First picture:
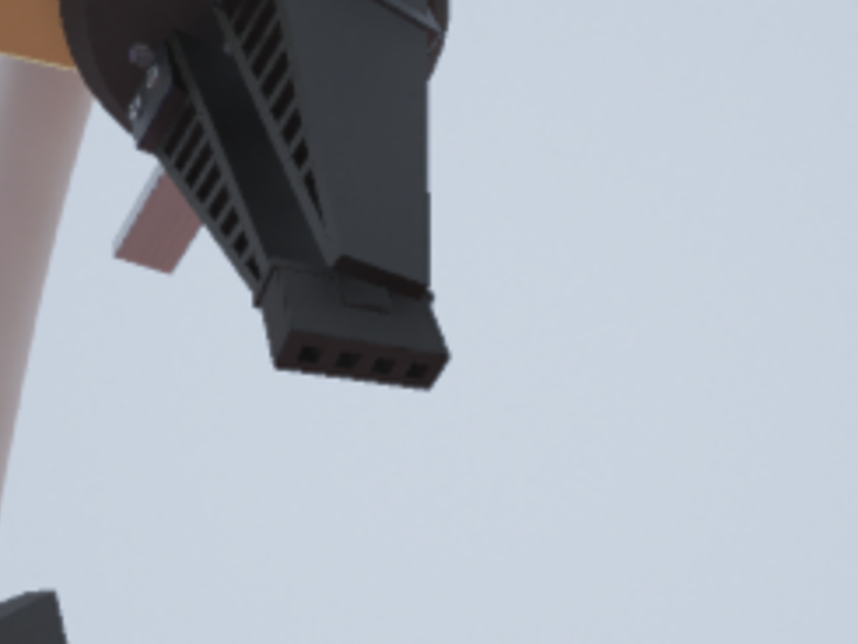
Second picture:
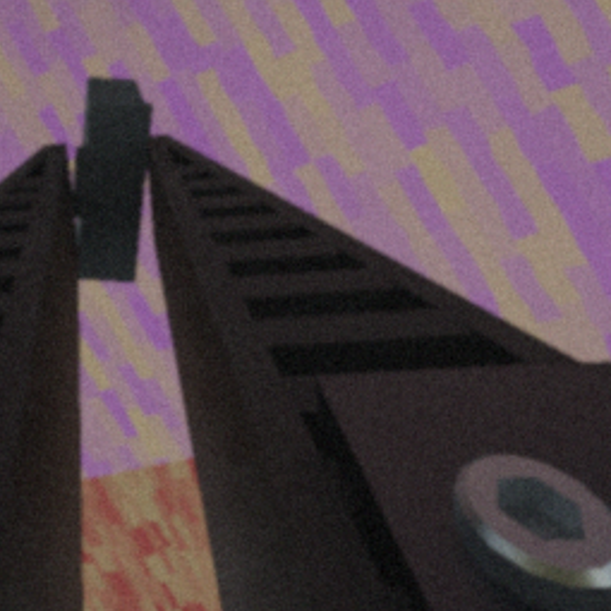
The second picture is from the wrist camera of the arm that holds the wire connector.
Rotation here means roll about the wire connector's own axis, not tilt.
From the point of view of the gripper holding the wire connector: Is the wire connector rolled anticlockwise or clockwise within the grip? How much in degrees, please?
10° clockwise
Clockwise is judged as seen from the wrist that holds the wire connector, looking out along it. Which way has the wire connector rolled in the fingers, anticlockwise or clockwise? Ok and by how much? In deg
10° clockwise
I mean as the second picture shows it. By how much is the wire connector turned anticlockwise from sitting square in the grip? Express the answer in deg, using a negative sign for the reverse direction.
-10
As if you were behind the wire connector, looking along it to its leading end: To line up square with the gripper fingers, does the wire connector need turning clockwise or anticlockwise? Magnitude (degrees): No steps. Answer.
10° anticlockwise
